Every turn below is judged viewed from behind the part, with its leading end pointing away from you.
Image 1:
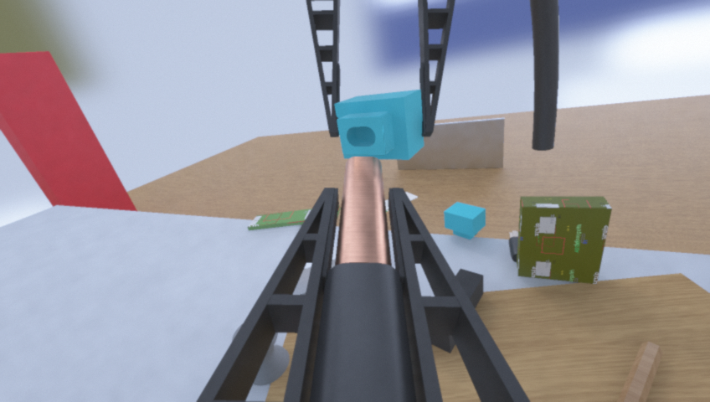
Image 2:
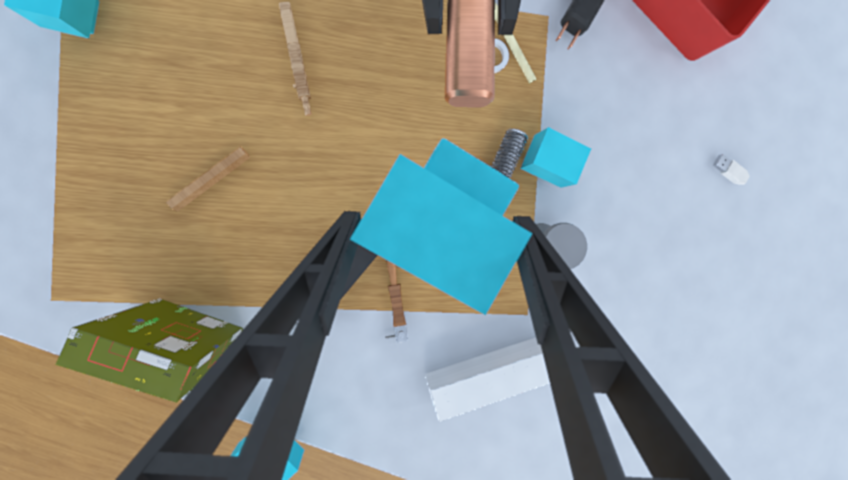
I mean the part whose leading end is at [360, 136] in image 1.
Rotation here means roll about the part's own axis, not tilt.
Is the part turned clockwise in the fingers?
yes
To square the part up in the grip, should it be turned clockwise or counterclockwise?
counterclockwise
